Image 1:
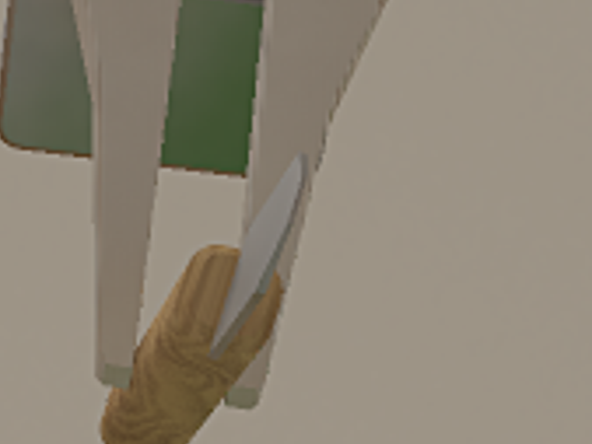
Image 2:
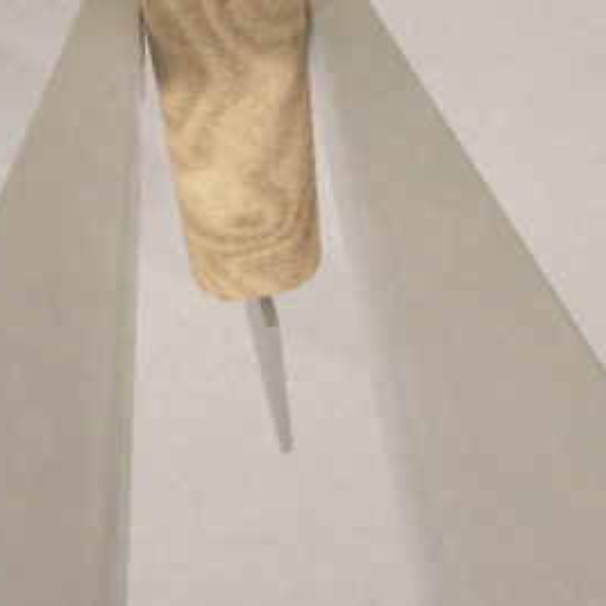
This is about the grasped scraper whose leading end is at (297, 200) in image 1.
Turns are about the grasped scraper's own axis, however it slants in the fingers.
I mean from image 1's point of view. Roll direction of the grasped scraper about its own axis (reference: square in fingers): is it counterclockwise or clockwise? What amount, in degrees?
9° clockwise
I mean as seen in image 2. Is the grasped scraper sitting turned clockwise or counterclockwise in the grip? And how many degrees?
9° counterclockwise
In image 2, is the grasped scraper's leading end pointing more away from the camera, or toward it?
Away
